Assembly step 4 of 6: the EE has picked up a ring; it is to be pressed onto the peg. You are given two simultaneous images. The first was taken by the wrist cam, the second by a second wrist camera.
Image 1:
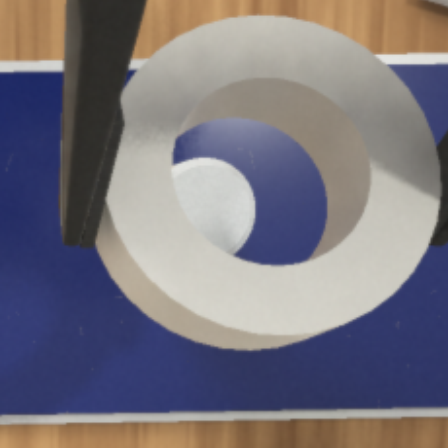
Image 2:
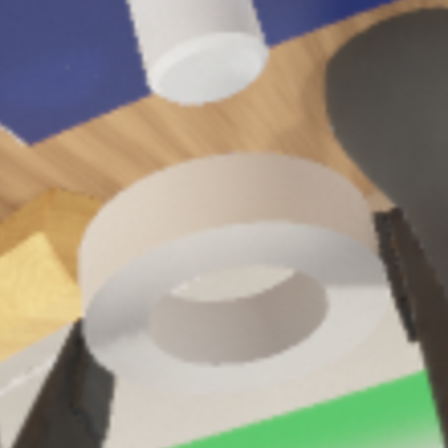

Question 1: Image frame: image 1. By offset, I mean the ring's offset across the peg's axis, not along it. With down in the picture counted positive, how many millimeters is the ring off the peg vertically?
-1.2 mm
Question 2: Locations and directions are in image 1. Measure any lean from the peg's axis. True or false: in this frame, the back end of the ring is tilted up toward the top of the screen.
True
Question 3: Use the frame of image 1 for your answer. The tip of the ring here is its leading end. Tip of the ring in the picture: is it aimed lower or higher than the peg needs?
lower
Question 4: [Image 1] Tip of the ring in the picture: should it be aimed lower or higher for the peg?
higher
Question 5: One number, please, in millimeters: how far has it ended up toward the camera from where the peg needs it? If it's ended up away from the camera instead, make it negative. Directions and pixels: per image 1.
+5.7 mm
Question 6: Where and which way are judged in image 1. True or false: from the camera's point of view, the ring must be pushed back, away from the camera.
True
